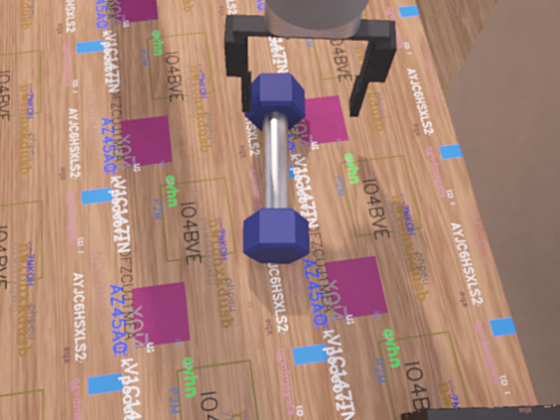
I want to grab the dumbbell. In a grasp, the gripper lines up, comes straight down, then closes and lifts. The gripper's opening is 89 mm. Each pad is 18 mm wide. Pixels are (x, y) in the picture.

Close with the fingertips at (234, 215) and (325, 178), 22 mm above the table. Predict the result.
It swings in the fingers, since they grip too far from its center of mass.
